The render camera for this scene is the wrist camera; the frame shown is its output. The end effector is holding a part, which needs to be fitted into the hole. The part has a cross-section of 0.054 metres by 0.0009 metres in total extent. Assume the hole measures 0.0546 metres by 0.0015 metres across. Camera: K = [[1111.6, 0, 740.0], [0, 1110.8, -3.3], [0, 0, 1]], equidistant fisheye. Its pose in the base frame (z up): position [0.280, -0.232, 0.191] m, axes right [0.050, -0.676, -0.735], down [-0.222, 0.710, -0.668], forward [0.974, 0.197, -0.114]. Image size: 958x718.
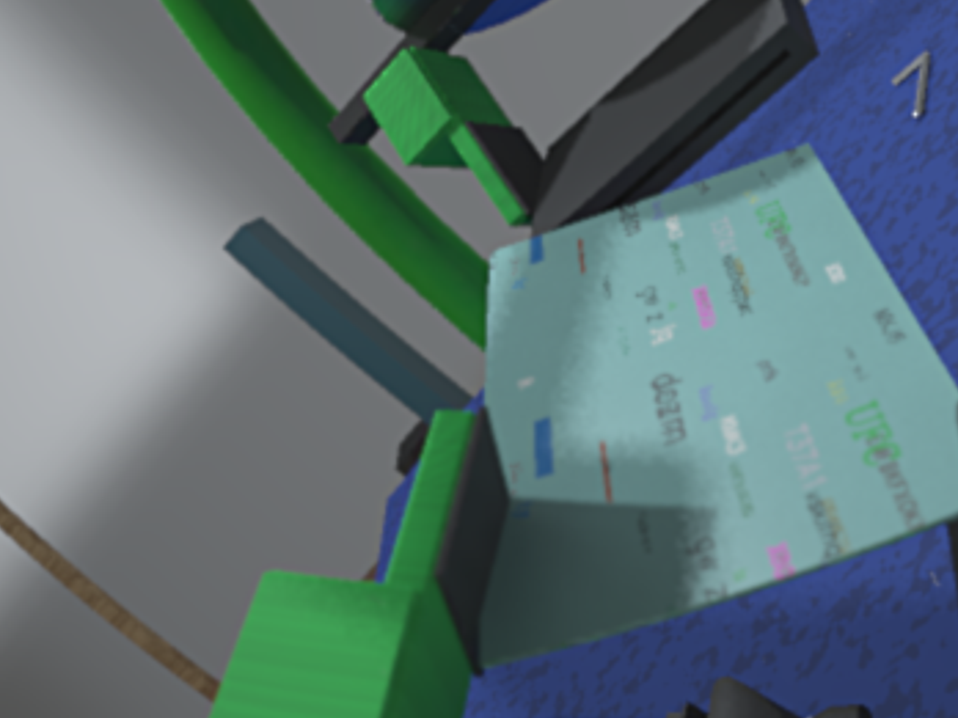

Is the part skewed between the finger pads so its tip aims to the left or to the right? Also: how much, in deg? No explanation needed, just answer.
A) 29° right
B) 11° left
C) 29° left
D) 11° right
B
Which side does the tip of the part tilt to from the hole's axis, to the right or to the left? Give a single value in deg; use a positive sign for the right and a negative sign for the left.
-6
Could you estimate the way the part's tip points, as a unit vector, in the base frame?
[0.97, 0.12, 0.20]
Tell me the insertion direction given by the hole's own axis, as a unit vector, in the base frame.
[0.98, -0.02, 0.18]
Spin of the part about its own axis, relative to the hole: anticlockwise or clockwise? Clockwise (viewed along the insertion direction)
clockwise
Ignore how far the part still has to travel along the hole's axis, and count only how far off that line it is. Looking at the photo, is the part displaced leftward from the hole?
Yes
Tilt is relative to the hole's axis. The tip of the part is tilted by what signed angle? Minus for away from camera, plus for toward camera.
-5°
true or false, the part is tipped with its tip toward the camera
false
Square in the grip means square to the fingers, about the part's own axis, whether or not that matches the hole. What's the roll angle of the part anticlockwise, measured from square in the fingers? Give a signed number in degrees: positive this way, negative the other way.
+15
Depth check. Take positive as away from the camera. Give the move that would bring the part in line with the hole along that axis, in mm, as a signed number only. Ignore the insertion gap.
-2.8
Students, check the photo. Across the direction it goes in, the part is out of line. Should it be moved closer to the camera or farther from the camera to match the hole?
Closer
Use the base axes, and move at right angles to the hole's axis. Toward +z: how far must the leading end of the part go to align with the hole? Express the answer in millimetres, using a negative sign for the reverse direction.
-0.4
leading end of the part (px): (649, 200)
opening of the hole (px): (667, 158)
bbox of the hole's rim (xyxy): [556, 51, 788, 255]
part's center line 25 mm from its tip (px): (668, 278)
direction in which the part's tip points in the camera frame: [-0.18, -0.27, 0.95]
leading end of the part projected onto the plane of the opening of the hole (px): (649, 173)
